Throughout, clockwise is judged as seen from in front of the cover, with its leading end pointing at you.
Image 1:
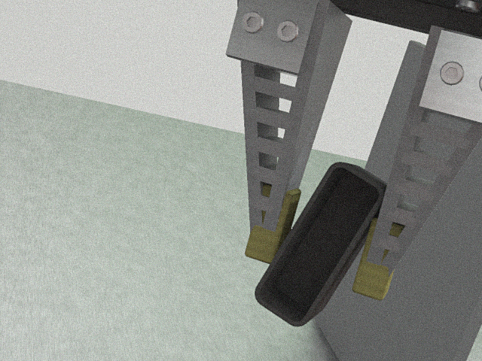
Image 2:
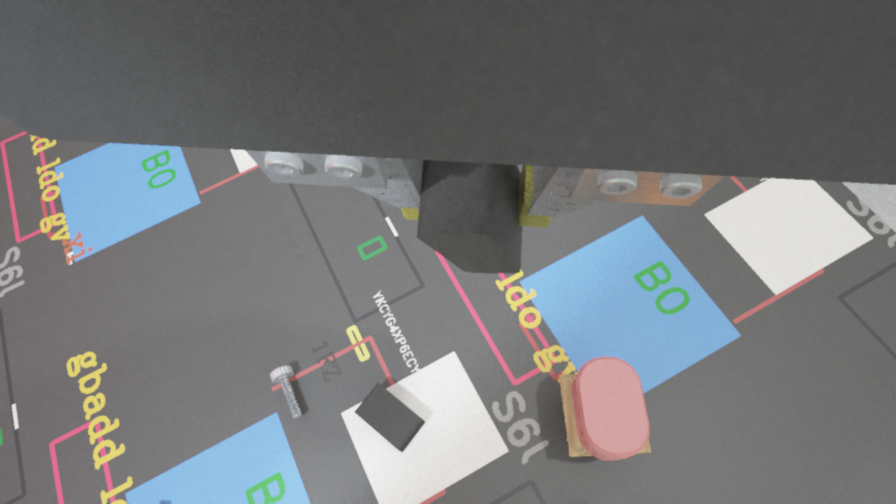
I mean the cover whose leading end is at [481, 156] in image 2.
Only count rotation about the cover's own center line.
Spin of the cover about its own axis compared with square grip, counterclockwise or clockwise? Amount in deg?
clockwise, 15.0 degrees
